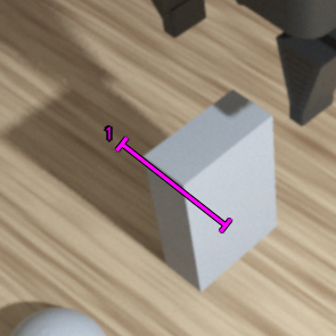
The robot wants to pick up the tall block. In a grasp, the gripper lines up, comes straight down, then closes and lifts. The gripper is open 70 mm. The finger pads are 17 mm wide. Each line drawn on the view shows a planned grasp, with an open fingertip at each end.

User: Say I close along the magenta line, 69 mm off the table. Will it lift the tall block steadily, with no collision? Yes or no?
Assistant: Yes
